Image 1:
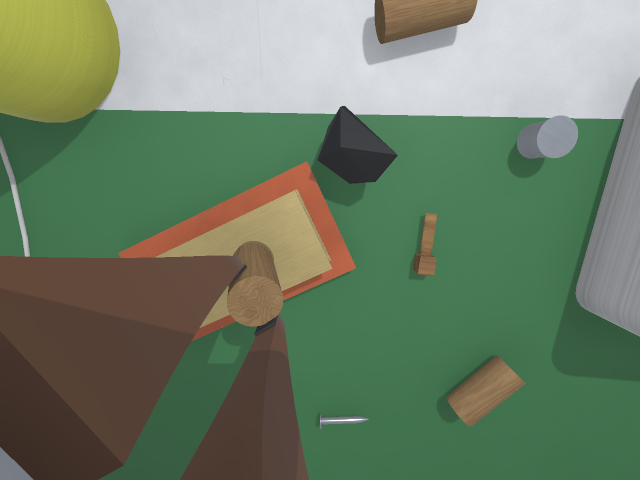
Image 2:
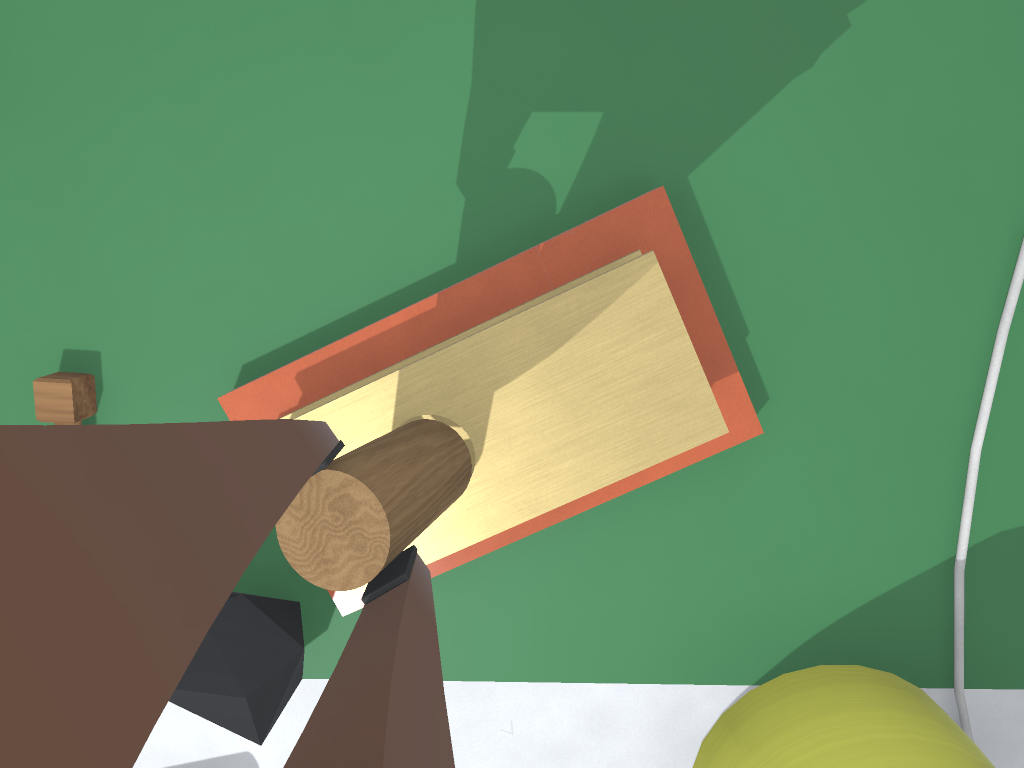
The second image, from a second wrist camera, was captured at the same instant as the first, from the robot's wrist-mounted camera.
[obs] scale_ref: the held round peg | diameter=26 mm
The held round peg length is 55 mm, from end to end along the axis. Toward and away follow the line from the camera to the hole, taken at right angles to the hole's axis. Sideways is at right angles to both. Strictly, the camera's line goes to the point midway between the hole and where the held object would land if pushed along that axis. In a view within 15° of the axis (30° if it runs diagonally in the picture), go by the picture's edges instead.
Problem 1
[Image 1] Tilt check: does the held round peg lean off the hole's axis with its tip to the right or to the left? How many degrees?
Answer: left, 14°
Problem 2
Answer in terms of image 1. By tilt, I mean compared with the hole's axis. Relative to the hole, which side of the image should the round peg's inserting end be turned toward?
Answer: Right
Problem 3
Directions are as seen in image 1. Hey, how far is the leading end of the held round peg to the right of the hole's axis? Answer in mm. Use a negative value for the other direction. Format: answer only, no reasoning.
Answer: 0.0
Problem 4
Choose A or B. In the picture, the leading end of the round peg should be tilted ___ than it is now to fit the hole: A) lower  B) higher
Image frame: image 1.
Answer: A
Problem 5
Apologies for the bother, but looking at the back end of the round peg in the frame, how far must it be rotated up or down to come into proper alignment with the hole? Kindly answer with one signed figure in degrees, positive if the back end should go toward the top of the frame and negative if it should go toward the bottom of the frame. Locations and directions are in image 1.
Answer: +4°
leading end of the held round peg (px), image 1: (252, 262)
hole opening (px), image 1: (254, 260)
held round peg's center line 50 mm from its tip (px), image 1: (255, 296)
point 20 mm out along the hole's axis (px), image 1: (246, 269)
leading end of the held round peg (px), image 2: (428, 463)
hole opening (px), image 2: (430, 458)
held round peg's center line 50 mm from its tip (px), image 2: (343, 522)
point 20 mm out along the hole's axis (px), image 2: (421, 482)
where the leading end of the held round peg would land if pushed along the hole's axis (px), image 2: (430, 458)
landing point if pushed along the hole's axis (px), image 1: (254, 260)
